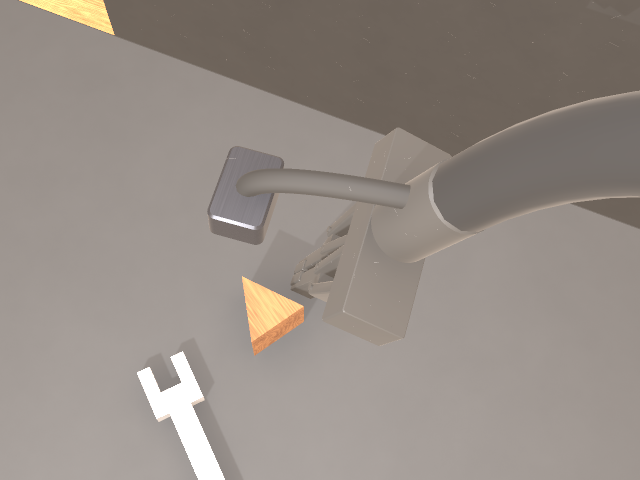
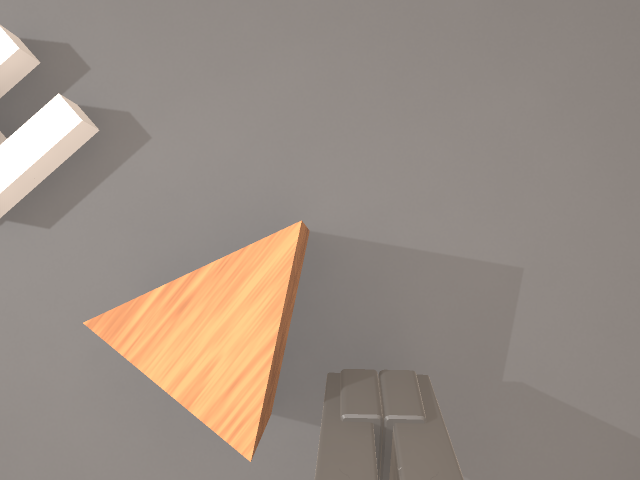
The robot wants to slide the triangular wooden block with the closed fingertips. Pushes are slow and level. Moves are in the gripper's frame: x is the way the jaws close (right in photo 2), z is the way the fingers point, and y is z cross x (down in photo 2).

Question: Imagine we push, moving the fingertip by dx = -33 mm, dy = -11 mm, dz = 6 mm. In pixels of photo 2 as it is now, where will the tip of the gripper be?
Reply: (239, 346)

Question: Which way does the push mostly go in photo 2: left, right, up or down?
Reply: left

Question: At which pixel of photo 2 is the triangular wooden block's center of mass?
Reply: (228, 324)

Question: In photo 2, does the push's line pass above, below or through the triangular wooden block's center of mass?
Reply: Below it

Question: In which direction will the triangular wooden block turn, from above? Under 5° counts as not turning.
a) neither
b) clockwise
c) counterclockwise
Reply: b
